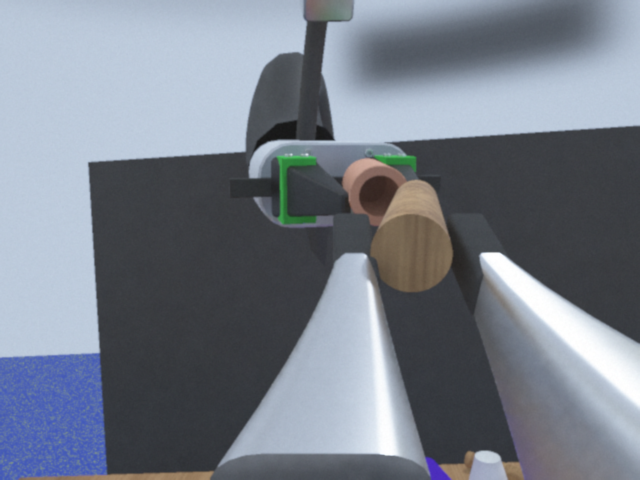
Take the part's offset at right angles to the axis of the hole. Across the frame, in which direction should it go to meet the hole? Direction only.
left
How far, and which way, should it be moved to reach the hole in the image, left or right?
12.3 mm left
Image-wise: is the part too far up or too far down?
Too far down
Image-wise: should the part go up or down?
Up
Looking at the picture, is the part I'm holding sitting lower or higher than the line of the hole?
lower
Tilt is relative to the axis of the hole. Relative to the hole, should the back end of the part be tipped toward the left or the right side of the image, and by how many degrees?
Toward the right side, 12.5 degrees
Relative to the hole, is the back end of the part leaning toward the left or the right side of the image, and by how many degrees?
Toward the left side, 12.5 degrees
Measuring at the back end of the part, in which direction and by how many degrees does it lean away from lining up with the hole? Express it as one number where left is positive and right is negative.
+12.5°
